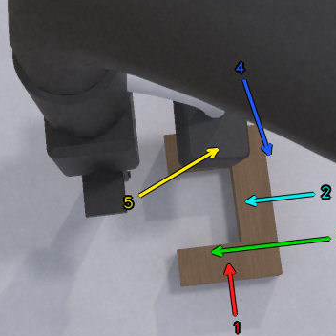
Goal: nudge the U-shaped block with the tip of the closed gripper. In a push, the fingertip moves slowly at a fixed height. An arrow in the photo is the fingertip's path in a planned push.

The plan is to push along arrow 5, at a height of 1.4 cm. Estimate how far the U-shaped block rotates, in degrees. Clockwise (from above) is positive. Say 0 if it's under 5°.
27

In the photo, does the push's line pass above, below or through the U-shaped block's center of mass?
Above it

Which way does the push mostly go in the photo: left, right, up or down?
right
